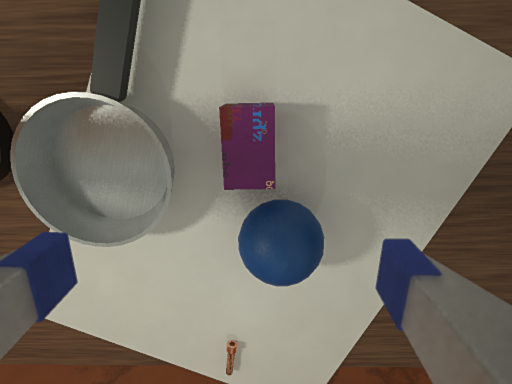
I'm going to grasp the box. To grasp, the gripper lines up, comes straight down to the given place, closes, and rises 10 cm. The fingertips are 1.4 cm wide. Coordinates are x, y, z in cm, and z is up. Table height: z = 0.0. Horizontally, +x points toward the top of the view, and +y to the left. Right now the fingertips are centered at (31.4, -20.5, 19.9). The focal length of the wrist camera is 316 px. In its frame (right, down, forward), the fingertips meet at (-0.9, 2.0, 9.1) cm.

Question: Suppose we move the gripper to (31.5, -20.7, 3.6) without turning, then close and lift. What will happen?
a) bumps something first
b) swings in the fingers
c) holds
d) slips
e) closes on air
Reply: c

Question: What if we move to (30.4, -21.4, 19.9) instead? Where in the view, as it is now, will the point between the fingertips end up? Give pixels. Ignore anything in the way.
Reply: (257, 292)

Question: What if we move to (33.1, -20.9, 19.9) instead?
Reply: (238, 205)

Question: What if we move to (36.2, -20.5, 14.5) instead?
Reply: (236, 85)

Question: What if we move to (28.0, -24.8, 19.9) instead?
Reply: (364, 354)

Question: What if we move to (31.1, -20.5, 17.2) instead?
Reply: (233, 231)

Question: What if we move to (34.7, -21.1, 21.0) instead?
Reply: (244, 160)
